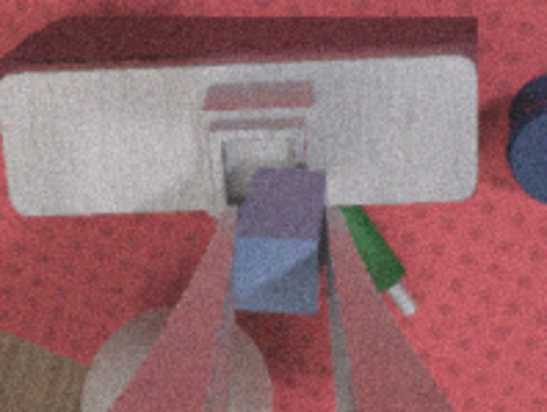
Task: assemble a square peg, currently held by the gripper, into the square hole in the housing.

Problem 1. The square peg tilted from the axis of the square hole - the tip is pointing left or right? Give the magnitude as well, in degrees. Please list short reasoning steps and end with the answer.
Tip at [291, 201]
20 mm back along its center line: [280, 254]
If it were straight, that would be at [289, 248]
The difference has a component of 8.7 px left
At about 5.74 px/mm, that's 8.7 / 5.74 = 1.5 mm
Its tail end leans asin(1.5 / 20) = 4° that way, so its tip points right
Answer: 4° right
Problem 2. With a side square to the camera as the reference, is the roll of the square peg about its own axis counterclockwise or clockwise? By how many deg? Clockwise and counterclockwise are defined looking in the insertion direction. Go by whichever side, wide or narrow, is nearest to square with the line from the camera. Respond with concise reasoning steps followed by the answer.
Across its tip, its midline runs from [255, 199] to [327, 203]
Square to the camera, that would run from [256, 194] to [326, 209]
So it's rolled about 11° counterclockwise
Answer: 11° counterclockwise
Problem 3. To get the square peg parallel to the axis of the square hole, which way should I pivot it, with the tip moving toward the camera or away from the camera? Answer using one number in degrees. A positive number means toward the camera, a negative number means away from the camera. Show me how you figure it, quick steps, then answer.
Tip at [291, 201]
20 mm back along its center line: [280, 254]
If it were straight, that would be at [289, 248]
The difference has a component of 6.9 px away from the camera
At about 5.26 px/mm, that's 6.9 / 5.26 = 1.3 mm
Its tail end leans asin(1.3 / 20) = 4° that way, so its tip points toward the camera
Answer: -4
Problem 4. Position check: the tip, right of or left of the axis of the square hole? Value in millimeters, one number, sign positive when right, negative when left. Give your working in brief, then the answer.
Tip at [291, 201], square hole at [259, 174]
Gap along the axis ≈ 11.3 mm
Pushed straight in, it lands at [292, 179]
Its miss has a component of 33.5 px right
Scale that way ≈ 4.86 px/mm
Offset = 33.5 / 4.86 = 6.9 mm
Answer: 6.9
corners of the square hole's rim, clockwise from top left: [222, 142], [292, 139], [295, 205], [226, 207]
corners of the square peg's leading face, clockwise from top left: [255, 167], [327, 170], [327, 235], [256, 231]
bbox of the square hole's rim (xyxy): [222, 139, 295, 207]
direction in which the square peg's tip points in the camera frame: [0.10, -0.30, 0.95]
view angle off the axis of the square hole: 22°
